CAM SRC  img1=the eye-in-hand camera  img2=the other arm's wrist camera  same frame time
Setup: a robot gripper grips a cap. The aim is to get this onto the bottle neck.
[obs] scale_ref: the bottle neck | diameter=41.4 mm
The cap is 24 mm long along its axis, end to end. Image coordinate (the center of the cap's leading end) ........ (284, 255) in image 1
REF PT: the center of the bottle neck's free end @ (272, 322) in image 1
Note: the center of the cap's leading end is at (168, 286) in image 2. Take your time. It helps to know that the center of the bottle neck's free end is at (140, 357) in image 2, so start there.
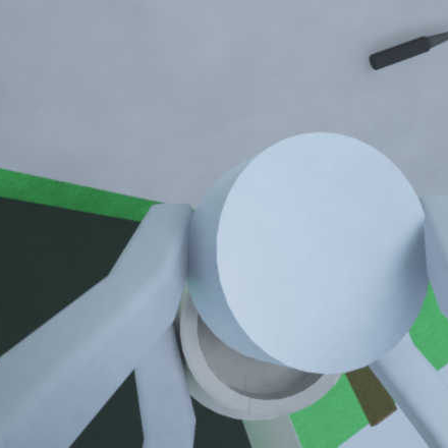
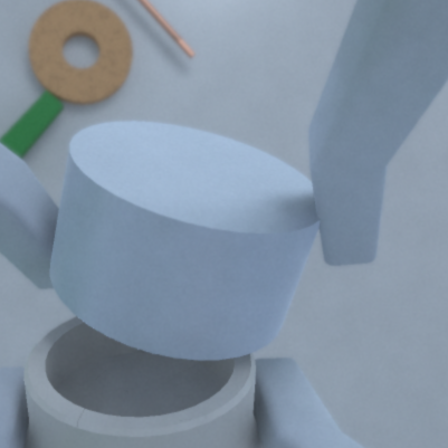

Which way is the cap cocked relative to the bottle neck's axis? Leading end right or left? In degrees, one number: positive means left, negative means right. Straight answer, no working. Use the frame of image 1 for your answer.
13
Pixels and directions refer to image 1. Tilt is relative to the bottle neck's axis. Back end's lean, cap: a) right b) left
a
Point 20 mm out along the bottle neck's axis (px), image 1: (285, 325)
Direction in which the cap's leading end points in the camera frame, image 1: [-0.44, 0.21, 0.87]
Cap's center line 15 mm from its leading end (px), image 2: (186, 217)
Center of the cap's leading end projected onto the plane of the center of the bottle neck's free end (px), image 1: (280, 257)
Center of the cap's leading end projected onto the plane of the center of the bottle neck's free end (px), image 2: (168, 318)
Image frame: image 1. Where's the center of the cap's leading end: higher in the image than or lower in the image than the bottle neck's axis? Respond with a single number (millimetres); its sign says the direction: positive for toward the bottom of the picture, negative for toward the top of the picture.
-14.7
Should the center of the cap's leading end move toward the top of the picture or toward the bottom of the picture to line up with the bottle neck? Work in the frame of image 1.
Down
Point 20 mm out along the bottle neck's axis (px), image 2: (137, 256)
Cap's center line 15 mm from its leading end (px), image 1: (312, 251)
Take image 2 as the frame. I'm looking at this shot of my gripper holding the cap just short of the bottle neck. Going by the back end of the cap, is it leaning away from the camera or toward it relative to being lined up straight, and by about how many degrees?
Toward the camera, 3°
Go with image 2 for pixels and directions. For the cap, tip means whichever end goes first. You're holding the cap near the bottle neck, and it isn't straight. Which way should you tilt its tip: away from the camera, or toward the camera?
toward
